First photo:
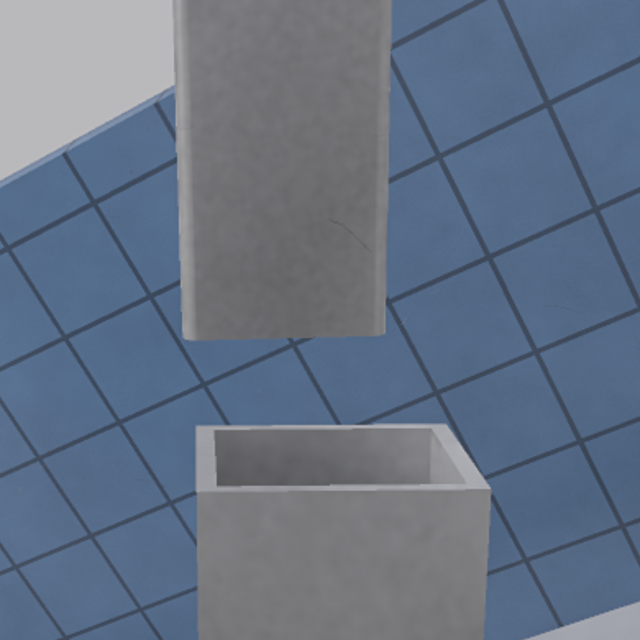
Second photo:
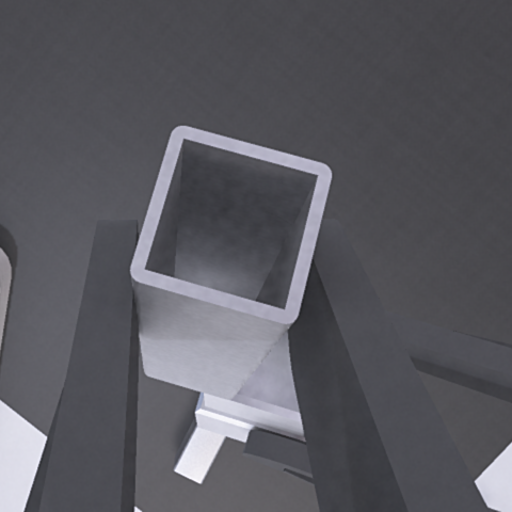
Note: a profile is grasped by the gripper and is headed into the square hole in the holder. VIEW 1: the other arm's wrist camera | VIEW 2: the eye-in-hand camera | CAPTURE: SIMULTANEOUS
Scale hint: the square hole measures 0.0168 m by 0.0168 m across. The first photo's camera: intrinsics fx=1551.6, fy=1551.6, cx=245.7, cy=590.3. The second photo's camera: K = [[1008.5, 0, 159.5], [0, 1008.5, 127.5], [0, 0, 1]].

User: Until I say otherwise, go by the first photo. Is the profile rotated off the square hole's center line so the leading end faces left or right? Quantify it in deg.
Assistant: Right, 1 degree

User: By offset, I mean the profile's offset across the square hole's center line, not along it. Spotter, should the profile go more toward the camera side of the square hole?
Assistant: Yes

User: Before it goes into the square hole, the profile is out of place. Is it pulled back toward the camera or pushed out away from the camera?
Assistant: Pushed out

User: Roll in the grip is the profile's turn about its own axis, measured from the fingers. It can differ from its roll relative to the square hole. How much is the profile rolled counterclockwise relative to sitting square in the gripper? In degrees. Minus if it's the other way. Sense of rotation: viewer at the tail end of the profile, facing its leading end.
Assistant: -16

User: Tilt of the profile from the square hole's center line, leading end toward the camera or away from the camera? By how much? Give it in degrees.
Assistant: Away, 3 degrees

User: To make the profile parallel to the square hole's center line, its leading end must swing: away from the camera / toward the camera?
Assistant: Toward

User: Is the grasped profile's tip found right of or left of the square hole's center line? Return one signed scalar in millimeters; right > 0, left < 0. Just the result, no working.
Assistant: -4

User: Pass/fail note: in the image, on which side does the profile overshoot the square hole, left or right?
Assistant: Left

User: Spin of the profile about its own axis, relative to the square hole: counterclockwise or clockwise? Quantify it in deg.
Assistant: Counterclockwise, 1 degree

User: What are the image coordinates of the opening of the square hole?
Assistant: (331, 455)

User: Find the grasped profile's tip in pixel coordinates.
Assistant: (278, 316)

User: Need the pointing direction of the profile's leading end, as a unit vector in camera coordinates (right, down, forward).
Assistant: [0.01, 0.93, 0.38]

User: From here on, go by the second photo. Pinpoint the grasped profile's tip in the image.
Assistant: (200, 341)

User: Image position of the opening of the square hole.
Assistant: (276, 352)

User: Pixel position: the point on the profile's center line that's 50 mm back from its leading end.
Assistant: (216, 281)

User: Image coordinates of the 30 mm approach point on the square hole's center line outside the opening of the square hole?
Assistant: (287, 317)

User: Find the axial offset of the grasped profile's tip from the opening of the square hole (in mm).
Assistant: 8 mm

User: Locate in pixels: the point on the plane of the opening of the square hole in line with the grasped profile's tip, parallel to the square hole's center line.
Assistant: (200, 350)

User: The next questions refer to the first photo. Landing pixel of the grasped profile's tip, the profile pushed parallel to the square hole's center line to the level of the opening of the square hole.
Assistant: (278, 418)

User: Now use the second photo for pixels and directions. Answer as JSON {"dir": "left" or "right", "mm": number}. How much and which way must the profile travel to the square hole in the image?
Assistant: {"dir": "right", "mm": 13}

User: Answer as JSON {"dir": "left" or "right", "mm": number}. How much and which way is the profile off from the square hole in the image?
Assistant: {"dir": "left", "mm": 13}
